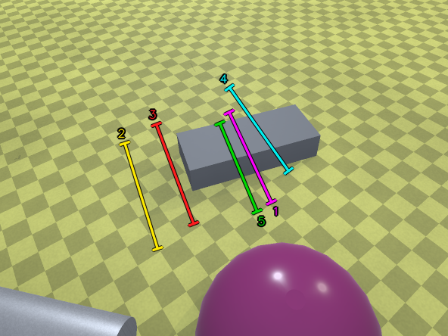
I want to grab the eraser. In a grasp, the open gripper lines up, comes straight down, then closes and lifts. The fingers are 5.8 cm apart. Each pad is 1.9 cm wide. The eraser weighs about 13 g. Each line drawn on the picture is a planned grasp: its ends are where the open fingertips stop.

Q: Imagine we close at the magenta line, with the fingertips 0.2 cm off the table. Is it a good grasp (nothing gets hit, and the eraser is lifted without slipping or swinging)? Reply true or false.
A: true
